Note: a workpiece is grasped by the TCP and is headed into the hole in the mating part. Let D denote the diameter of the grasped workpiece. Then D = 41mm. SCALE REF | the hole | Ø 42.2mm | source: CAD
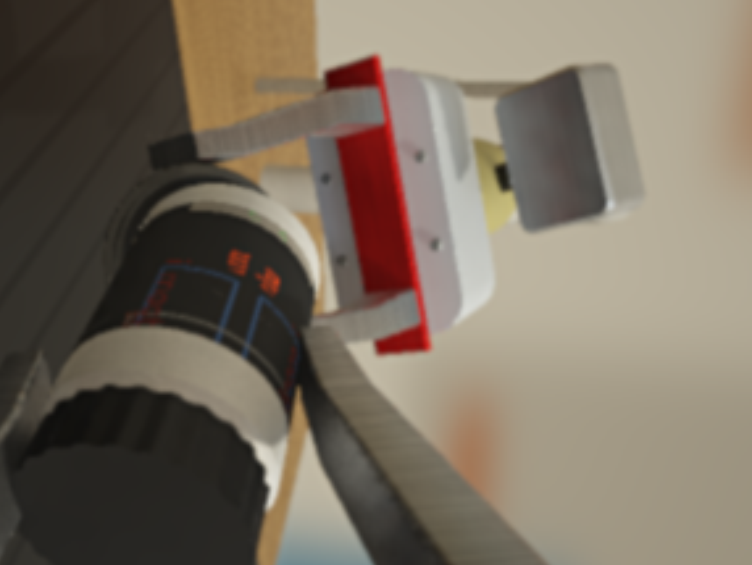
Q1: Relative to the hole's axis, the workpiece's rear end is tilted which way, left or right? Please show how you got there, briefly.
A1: Leading end at (228, 262)
50 mm back along its center line: (169, 423)
If it were straight, that would be at (242, 286)
The difference has a component of 73.0 px left
At about 6.04 px/mm, that's 73.0 / 6.04 = 12.1 mm
Its rear end leans asin(12.1 / 50) = 14° that way, so its leading end points right
Answer: Left

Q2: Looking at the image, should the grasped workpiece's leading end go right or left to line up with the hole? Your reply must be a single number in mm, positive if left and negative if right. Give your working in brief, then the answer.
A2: Leading end at (228, 262), hole at (198, 260)
Gap along the axis ≈ 19.0 mm
Pushed straight in, it lands at (225, 256)
Its miss has a component of 27.1 px right
Scale that way ≈ 4.06 px/mm
Offset = 27.1 / 4.06 = 6.7 mm
Answer: 6.7

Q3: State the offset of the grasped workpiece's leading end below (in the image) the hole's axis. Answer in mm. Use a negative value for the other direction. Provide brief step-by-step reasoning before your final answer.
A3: Leading end at (228, 262), hole at (198, 260)
Gap along the axis ≈ 19.0 mm
Pushed straight in, it lands at (225, 256)
Its miss has a component of 4.2 px up in the image
Scale that way ≈ 4.07 px/mm
Offset = 4.2 / 4.07 = 1.0 mm
Answer: -1.0

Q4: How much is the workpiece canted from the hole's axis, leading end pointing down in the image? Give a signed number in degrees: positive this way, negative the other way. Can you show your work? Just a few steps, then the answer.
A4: Leading end at (228, 262)
50 mm back along its center line: (169, 423)
If it were straight, that would be at (242, 286)
The difference has a component of 145.4 px down in the image
At about 5.91 px/mm, that's 145.4 / 5.91 = 24.6 mm
Its rear end leans asin(24.6 / 50) = 29° that way, so its leading end points up in the image
Answer: -29

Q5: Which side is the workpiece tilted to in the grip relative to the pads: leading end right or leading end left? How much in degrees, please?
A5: 16° right

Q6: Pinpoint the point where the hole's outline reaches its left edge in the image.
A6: (112, 260)

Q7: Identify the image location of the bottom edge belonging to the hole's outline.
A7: (199, 344)

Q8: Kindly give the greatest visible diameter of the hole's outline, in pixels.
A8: 172

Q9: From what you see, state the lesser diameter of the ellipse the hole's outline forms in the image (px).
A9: 170

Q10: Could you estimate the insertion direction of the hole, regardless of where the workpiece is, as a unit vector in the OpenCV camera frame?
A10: [-0.06, -0.16, 0.98]

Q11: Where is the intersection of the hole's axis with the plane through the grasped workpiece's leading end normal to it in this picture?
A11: (198, 266)
